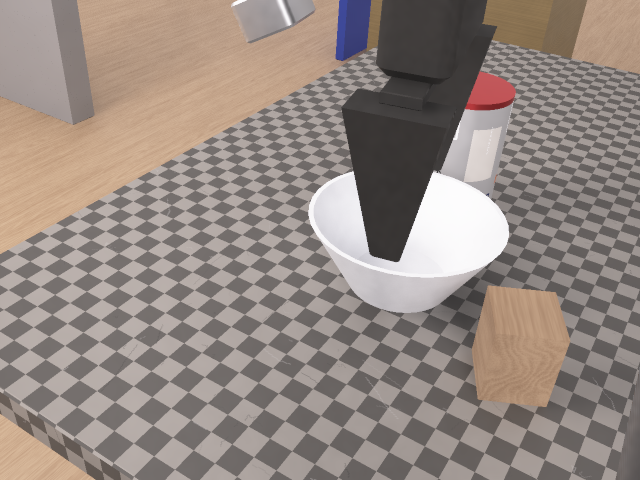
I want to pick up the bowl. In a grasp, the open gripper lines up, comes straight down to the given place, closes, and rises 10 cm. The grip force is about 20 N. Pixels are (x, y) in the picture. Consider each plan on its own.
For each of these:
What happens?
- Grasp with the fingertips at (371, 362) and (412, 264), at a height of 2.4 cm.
It swings in the fingers, since they grip too far from its center of mass.
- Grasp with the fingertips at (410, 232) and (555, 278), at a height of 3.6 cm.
It swings in the fingers, since they grip too far from its center of mass.
